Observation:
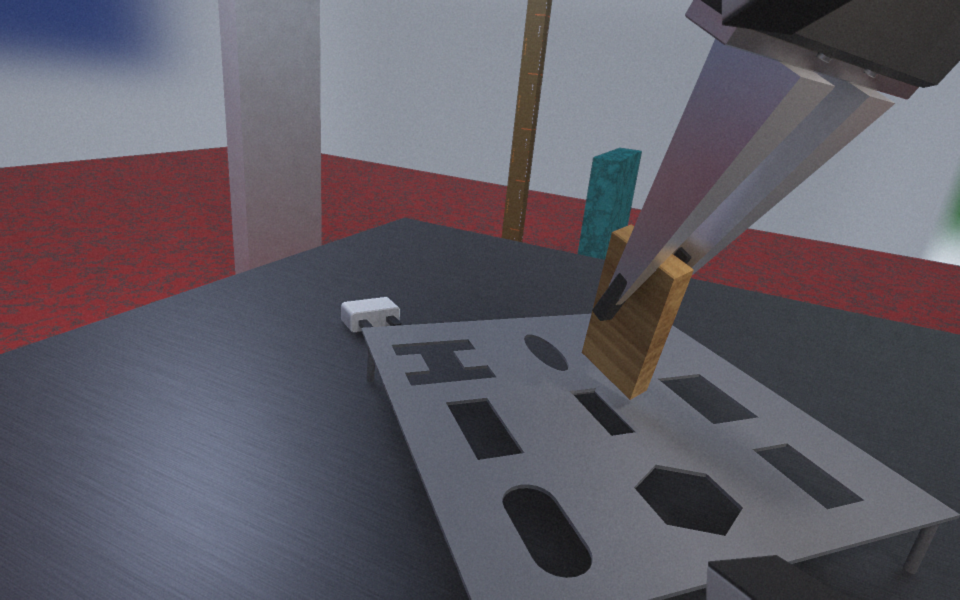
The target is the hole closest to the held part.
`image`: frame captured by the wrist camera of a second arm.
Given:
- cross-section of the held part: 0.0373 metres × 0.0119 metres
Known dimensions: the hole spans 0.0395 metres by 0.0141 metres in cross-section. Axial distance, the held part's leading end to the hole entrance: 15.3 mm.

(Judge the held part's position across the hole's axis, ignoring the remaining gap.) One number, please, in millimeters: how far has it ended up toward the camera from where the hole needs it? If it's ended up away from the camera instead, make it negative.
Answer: -15.3 mm
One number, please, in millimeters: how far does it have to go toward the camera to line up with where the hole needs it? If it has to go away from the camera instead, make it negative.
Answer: +15.3 mm
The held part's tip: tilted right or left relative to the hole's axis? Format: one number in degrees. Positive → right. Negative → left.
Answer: -4
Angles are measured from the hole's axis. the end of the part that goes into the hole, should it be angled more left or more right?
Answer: right
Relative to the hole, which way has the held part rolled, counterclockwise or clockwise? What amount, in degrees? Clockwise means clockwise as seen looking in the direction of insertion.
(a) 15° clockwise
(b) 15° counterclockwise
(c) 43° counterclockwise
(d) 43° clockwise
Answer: b
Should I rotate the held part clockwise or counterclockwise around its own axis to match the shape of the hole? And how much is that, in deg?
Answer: clockwise, 15°
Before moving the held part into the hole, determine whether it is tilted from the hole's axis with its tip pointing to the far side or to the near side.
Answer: far side
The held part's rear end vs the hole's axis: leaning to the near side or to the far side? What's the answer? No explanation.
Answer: near side
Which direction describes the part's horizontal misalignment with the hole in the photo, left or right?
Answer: Right
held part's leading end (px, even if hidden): (613, 371)
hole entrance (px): (603, 410)
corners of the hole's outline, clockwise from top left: (572, 392), (595, 389), (636, 430), (611, 434)
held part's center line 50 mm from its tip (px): (635, 302)
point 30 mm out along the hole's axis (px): (613, 358)
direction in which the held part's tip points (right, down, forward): [-0.05, 0.73, 0.68]
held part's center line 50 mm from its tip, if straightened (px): (630, 282)
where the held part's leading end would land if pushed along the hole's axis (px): (608, 396)
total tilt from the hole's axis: 21°
